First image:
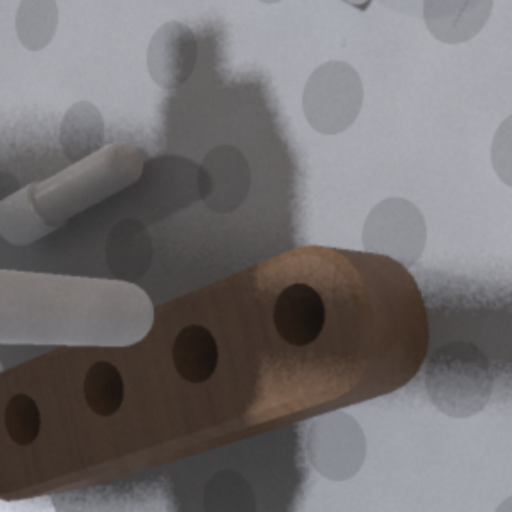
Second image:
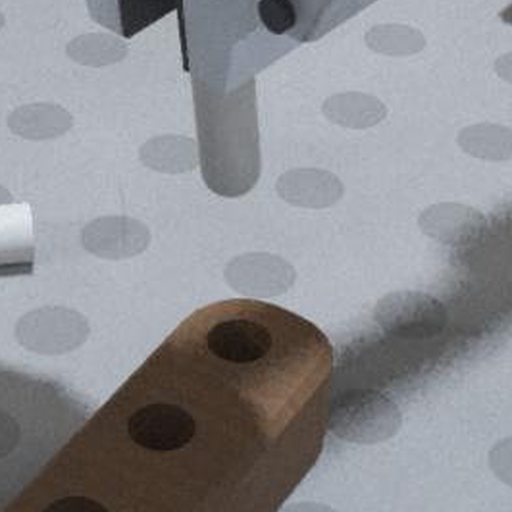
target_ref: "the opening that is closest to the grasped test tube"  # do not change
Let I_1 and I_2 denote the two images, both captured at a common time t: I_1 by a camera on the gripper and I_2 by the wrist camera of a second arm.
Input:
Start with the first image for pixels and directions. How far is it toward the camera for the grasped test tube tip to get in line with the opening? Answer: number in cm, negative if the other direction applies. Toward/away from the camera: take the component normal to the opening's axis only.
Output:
+0.3
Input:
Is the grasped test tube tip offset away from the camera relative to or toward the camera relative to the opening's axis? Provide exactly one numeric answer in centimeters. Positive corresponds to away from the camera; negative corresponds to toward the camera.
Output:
+0.3
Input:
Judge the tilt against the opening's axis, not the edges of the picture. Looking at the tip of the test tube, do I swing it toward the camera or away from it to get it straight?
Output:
Away
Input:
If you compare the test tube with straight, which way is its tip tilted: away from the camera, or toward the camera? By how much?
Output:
Toward the camera, 7 degrees
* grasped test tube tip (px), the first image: (145, 315)
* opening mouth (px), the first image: (298, 314)
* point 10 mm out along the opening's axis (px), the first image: (261, 313)
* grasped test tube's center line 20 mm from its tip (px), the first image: (12, 307)
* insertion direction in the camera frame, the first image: [0.47, -0.05, 0.88]
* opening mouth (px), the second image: (239, 340)
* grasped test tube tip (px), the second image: (232, 190)
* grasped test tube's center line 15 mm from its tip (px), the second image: (225, 105)
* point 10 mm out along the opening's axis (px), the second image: (241, 291)
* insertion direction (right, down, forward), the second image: [-0.02, 0.69, 0.72]
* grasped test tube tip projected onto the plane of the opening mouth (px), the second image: (225, 351)
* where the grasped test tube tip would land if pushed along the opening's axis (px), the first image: (281, 317)
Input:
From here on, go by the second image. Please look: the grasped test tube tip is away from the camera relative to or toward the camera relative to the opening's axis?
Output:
toward
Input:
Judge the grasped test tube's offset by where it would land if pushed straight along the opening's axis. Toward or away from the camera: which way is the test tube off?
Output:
Toward the camera
